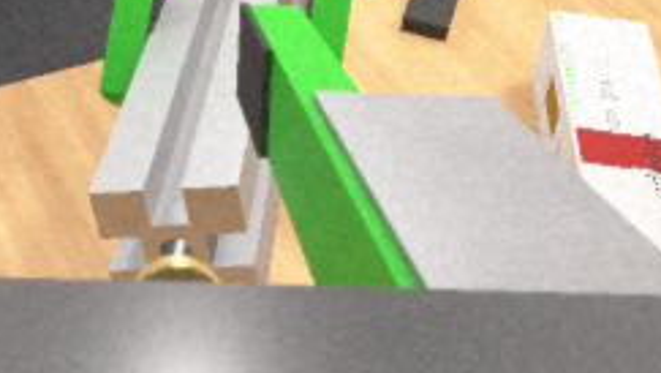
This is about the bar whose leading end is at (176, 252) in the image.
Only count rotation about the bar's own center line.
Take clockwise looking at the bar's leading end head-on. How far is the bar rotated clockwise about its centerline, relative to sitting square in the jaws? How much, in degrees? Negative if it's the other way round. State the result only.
-16

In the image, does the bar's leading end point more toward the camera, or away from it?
toward

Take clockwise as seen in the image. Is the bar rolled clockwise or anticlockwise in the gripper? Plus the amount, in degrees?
anticlockwise, 16°

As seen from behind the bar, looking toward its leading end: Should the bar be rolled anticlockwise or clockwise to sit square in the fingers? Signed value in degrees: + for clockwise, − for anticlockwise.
-16
